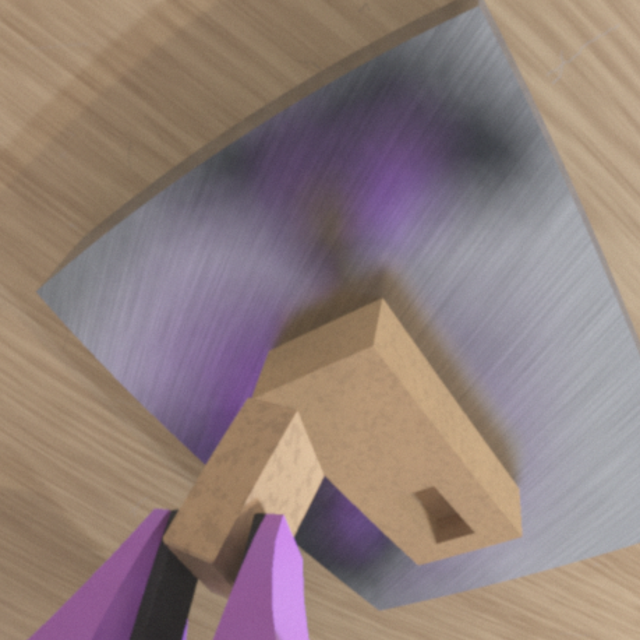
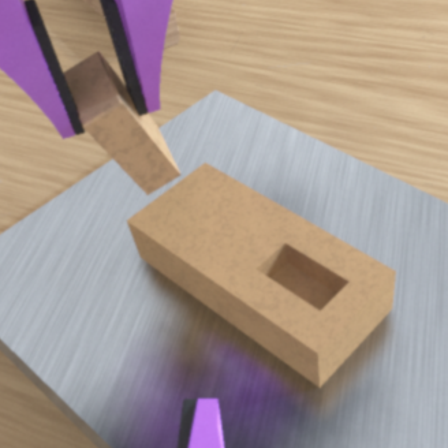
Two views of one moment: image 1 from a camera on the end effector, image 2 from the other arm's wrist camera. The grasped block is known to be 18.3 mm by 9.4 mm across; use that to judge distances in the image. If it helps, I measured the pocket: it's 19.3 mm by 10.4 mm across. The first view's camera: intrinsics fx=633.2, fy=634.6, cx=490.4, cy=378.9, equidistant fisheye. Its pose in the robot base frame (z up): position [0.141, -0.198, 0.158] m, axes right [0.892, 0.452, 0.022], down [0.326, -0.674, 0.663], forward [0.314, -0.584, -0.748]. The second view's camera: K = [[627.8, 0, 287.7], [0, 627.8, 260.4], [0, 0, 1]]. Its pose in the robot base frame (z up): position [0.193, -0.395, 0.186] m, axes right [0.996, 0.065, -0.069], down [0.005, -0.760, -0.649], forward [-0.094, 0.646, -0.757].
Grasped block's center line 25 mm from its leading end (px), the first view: (218, 565)

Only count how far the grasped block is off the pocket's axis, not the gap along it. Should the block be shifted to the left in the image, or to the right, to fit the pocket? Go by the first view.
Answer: It should be shifted to the right.

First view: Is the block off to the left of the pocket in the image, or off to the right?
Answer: It's off to the left.
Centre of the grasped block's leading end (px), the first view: (288, 436)
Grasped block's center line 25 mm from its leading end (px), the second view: (96, 94)

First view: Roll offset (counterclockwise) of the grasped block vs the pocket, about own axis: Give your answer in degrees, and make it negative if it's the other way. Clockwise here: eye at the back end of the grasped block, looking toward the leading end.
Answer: -25.4

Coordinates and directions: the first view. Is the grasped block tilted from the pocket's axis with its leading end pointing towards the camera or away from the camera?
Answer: Towards

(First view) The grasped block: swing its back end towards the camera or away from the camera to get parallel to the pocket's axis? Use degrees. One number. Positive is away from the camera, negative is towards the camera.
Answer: -11.7

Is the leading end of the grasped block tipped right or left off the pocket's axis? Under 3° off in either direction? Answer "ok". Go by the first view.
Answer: Right

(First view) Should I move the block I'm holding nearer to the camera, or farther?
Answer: I should move it farther.

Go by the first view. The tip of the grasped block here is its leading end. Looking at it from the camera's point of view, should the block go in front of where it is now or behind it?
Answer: behind
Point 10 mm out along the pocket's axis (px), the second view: (299, 246)
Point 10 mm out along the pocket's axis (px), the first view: (433, 554)
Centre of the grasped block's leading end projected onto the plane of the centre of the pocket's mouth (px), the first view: (303, 385)
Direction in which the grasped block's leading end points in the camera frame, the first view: [0.28, -0.73, 0.62]
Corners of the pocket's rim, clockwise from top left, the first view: (392, 499), (434, 486), (475, 533), (436, 544)
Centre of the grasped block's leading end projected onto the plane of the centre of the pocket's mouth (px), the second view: (164, 198)
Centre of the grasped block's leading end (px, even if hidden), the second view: (153, 160)
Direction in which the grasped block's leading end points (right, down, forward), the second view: [0.29, 0.42, 0.86]
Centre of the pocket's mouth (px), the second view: (301, 275)
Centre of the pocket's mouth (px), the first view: (435, 516)
